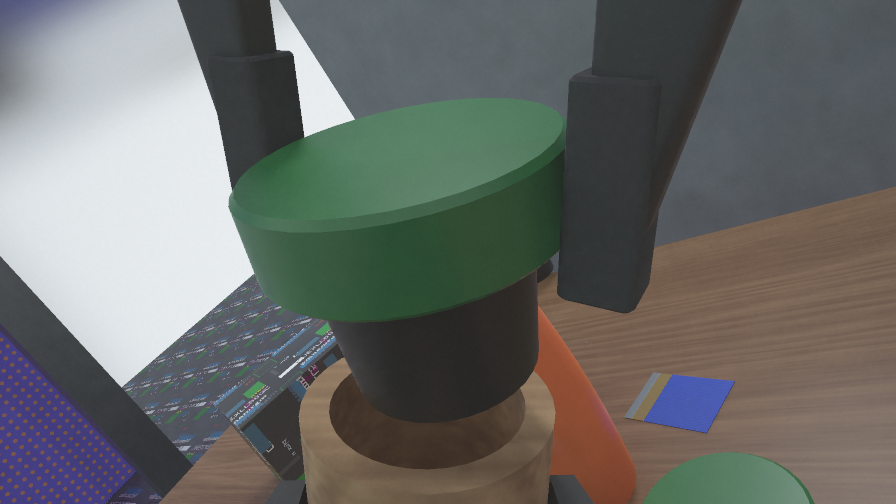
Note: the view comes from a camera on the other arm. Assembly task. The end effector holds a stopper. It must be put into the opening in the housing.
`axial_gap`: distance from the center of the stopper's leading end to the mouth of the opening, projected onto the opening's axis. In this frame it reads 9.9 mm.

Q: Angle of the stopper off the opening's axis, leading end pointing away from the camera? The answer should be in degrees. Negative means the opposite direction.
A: 5.5
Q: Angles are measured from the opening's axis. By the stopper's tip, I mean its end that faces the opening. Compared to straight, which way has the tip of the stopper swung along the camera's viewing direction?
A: Away from the camera
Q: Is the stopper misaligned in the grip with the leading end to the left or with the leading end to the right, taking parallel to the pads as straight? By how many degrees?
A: Right, 7.0°
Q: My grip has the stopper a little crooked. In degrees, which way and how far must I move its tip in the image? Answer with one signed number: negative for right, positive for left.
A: 11.4°
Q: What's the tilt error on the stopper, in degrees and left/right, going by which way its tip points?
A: 11.4° right
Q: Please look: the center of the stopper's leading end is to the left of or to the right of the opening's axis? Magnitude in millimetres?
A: Right, 3 mm
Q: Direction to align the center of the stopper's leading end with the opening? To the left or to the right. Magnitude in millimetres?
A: Left, 3 mm
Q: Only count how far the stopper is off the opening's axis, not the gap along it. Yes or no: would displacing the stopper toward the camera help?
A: No
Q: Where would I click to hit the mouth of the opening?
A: (427, 400)
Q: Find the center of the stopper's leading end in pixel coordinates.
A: (447, 356)
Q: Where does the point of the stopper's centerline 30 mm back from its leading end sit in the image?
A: (407, 190)
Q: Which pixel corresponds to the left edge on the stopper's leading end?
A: (359, 371)
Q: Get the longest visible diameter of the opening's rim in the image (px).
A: 196 px
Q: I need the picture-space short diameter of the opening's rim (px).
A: 118 px
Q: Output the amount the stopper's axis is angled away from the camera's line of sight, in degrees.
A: 53.4°
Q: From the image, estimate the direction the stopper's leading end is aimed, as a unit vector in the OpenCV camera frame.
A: [0.19, 0.87, 0.46]
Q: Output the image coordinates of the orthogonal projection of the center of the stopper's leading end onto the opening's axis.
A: (427, 351)
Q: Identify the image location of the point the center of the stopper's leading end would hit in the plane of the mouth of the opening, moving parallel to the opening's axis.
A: (447, 406)
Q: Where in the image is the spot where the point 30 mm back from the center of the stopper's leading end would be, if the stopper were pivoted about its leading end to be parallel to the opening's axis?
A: (448, 180)
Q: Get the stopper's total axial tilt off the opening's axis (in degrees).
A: 12.6°
